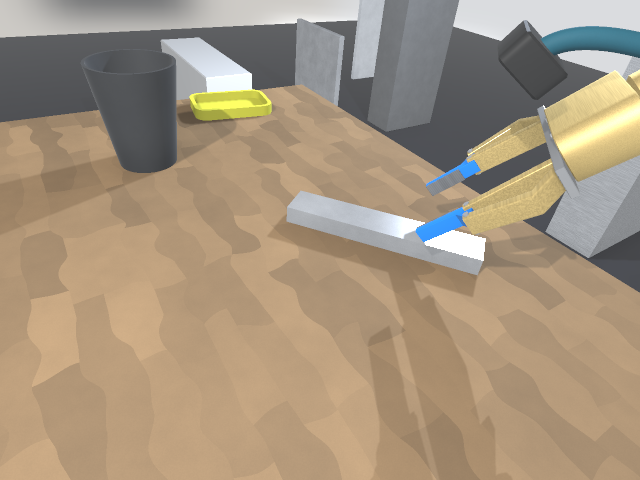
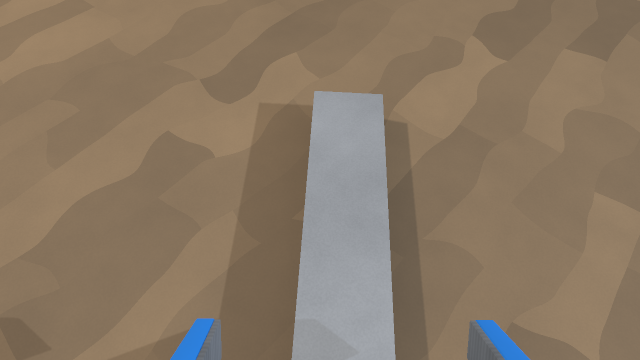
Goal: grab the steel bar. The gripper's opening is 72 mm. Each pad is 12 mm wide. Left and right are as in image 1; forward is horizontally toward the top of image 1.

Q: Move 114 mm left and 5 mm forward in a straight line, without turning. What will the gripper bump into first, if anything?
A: Nothing
